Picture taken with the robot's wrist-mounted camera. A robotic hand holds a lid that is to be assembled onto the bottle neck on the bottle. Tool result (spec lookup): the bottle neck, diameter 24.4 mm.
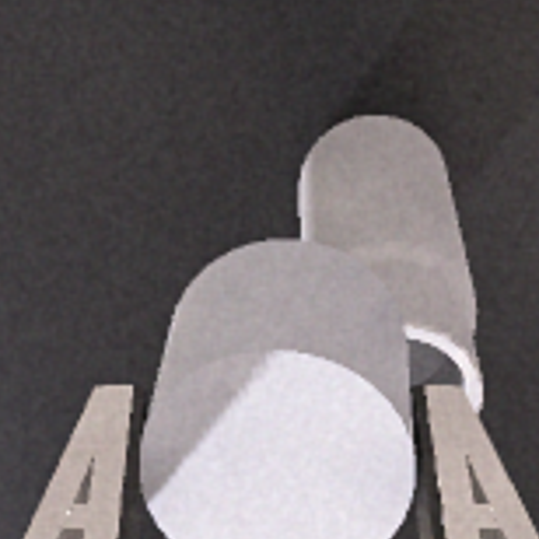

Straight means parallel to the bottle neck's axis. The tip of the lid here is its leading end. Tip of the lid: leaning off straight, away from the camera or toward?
Away
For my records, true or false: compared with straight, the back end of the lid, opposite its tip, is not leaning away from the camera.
True
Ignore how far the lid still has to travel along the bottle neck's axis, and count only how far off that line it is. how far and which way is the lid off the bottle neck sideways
14.2 mm left
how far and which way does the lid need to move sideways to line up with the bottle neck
14.2 mm right
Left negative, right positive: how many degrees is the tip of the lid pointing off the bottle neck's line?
2°
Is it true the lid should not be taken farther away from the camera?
No
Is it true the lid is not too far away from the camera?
Yes
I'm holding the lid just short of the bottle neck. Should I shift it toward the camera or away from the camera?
I should shift it away from the camera.
